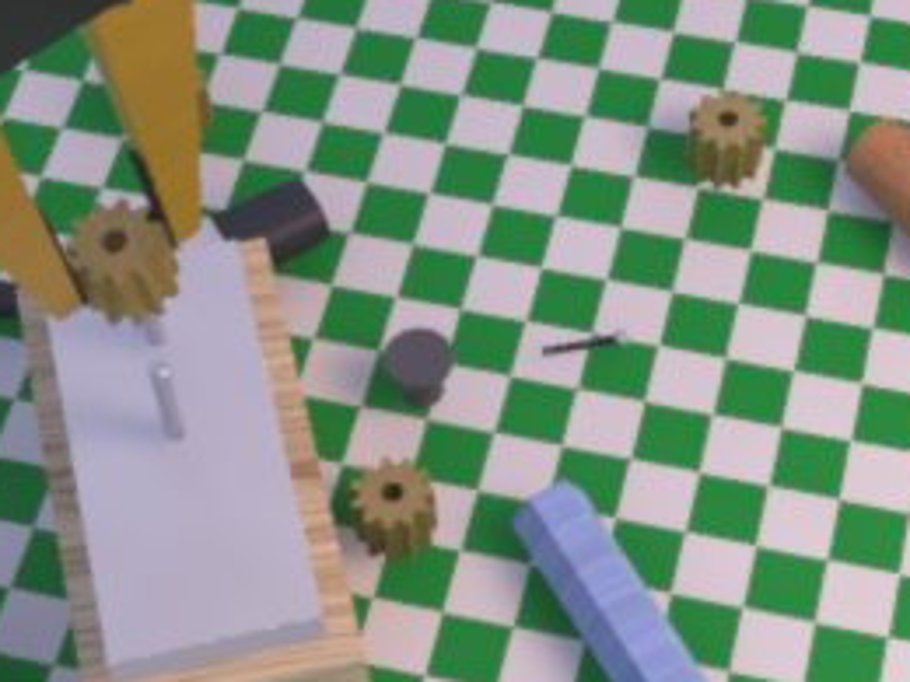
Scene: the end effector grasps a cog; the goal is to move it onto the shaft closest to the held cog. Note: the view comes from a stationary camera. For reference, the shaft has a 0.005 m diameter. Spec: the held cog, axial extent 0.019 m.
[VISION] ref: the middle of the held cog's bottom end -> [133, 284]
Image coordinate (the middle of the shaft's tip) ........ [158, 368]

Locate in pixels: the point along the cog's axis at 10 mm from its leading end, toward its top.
[123, 262]
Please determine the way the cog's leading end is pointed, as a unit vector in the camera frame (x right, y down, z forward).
[0.09, 0.39, 0.92]
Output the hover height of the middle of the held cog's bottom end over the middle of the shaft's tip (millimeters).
38.4
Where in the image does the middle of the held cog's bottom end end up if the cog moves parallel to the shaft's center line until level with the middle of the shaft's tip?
[159, 376]
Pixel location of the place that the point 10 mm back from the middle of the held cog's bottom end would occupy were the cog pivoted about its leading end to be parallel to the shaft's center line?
[126, 258]
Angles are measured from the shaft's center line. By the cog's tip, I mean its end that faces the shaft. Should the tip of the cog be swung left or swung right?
It should be swung left.
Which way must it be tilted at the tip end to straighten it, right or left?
left
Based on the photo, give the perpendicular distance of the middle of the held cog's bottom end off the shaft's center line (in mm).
2.6
